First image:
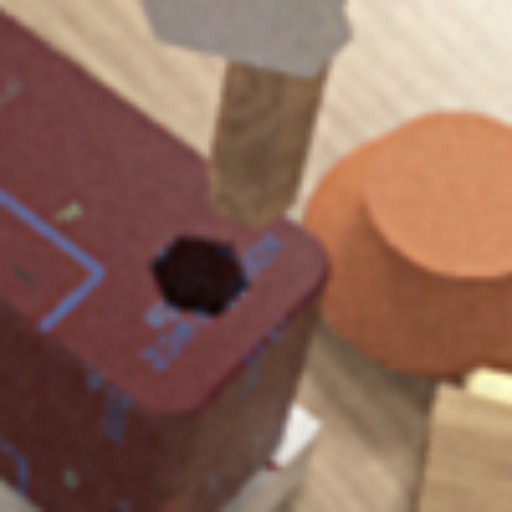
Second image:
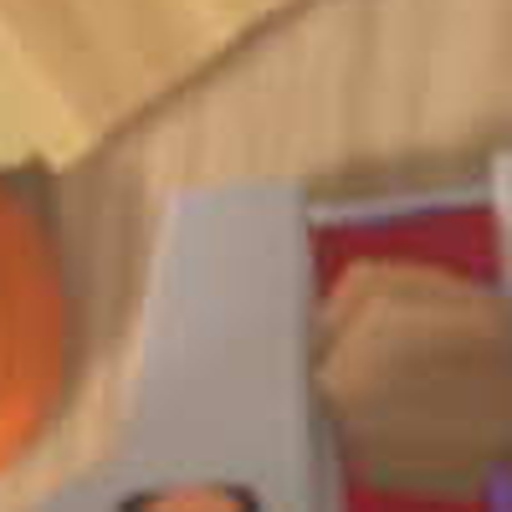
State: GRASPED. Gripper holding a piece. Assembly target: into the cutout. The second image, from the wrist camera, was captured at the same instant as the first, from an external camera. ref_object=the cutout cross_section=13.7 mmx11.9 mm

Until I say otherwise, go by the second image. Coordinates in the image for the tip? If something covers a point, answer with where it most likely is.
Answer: (386, 324)
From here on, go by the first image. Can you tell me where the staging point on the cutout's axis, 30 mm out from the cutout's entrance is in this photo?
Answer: (224, 147)
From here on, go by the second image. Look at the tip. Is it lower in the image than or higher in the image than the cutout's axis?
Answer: higher
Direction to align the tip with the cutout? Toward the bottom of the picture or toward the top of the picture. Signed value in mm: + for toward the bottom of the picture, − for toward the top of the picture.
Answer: 4.0
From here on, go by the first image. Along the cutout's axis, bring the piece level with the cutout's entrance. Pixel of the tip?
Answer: (229, 288)
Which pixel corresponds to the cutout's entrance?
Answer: (199, 275)
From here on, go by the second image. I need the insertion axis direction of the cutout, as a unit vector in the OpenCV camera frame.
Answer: [0.01, -0.12, 0.99]
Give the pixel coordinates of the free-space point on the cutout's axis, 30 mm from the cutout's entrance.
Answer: (409, 377)
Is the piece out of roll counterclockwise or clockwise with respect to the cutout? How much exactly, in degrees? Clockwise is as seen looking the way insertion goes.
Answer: clockwise, 13°
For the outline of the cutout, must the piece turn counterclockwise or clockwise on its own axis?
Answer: counterclockwise
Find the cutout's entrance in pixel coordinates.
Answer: (396, 352)
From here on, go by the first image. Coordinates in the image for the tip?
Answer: (250, 190)
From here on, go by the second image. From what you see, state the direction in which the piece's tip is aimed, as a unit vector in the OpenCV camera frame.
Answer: [0.01, -0.12, 0.99]
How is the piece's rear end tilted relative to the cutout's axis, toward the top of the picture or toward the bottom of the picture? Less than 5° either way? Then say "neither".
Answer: neither
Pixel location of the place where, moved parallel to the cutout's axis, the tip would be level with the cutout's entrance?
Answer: (378, 311)
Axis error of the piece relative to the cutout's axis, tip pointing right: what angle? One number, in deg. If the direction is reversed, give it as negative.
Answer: 0
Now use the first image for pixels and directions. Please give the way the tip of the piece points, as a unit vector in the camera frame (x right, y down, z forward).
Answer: [-0.04, 0.49, 0.87]
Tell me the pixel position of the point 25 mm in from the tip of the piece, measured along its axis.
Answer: (276, 72)
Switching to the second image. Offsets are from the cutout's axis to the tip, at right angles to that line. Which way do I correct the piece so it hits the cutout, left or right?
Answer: right
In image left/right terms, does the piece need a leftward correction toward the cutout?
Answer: No
